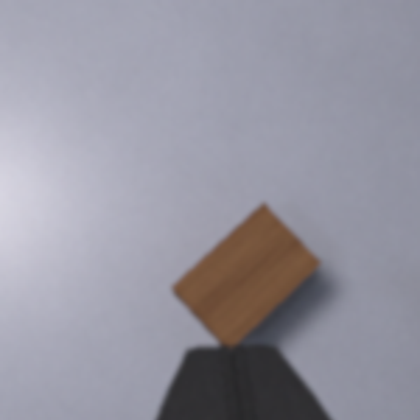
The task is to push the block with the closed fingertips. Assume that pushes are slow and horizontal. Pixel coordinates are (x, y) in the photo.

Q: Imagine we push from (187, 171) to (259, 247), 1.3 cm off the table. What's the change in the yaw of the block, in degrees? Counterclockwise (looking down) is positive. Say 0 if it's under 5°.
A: -41
